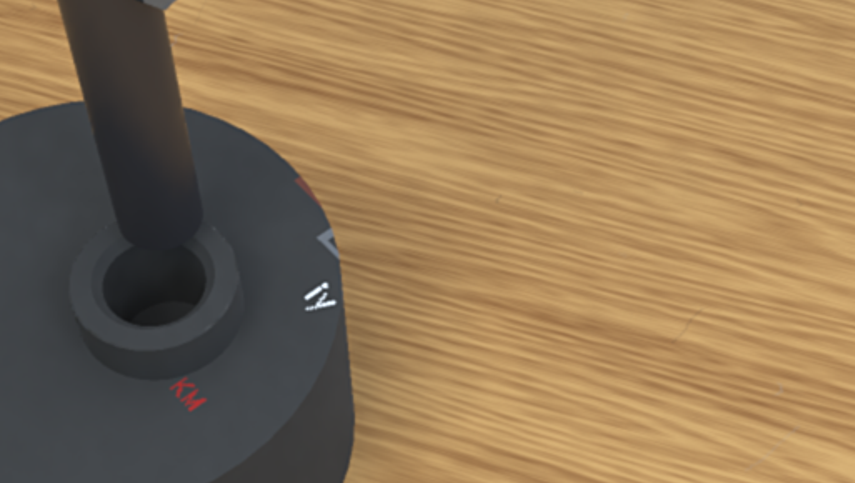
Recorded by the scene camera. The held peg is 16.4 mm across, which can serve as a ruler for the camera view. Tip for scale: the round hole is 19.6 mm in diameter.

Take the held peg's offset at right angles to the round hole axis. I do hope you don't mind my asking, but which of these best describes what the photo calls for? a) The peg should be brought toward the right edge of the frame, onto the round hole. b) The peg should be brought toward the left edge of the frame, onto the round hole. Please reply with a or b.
b

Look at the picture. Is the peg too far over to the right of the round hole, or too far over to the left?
right

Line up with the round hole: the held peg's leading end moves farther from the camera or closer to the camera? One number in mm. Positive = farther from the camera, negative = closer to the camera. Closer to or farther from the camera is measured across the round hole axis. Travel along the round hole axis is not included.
-12.1

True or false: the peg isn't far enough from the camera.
False
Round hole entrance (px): (153, 277)
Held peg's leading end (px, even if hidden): (161, 221)
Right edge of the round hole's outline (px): (204, 265)
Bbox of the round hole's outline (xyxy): [100, 235, 205, 321]
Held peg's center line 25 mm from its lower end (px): (142, 139)
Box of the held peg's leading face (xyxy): [129, 196, 194, 248]
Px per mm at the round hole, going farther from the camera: 4.4
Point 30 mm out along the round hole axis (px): (127, 180)
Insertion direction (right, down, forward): [-0.01, 0.53, 0.85]
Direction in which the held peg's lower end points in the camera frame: [-0.02, 0.53, 0.85]
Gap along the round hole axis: 0.2 mm
